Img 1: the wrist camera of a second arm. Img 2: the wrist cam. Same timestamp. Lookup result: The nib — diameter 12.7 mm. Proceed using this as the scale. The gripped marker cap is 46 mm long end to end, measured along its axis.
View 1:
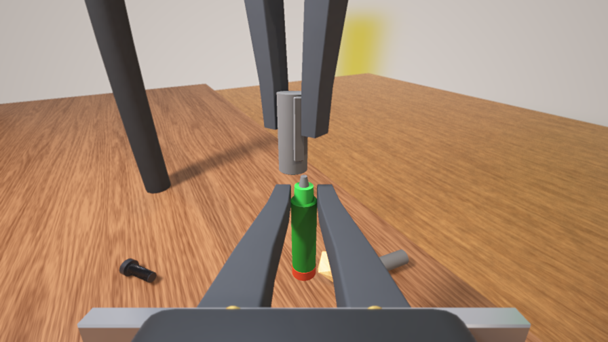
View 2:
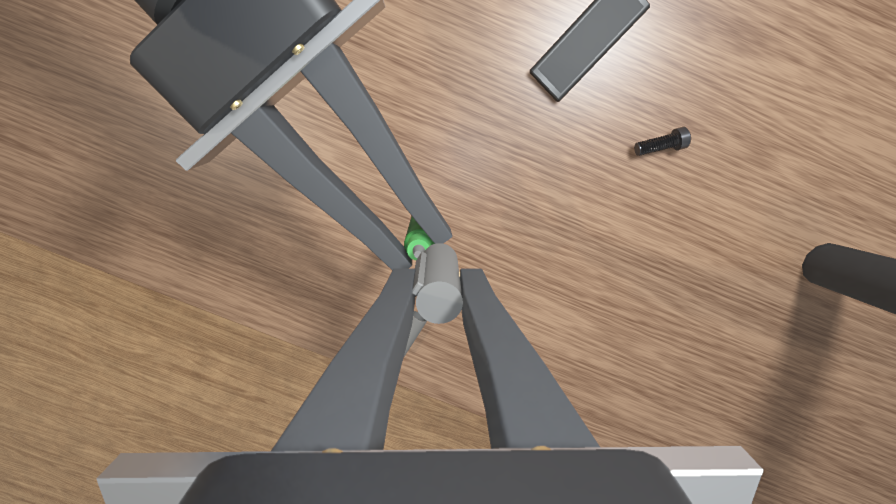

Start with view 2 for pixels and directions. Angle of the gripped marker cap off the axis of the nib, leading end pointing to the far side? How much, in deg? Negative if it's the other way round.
-0.6
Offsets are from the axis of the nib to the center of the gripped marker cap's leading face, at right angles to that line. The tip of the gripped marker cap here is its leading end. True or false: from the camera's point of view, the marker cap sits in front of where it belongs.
False
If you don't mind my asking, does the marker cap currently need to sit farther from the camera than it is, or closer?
closer
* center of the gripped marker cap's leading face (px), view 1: (293, 169)
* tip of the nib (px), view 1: (303, 176)
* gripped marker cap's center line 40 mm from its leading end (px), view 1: (292, 103)
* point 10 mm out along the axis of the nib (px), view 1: (303, 160)
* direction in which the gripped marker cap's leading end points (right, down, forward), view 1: [-0.01, 0.92, 0.40]
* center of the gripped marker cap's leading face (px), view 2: (439, 260)
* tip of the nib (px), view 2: (418, 254)
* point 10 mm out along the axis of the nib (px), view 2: (417, 261)
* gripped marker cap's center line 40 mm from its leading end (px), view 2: (439, 296)
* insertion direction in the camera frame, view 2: [-0.02, -0.32, 0.95]
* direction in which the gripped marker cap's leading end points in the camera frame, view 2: [-0.02, -0.33, 0.94]
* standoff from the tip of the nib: 0.8 mm
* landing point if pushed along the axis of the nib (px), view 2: (439, 259)
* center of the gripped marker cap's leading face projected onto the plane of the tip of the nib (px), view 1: (293, 170)
